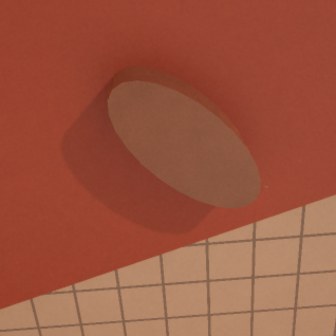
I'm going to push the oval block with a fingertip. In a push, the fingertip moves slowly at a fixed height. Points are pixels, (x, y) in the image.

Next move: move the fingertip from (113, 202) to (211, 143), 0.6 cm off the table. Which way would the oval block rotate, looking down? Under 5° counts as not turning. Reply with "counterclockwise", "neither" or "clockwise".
counterclockwise
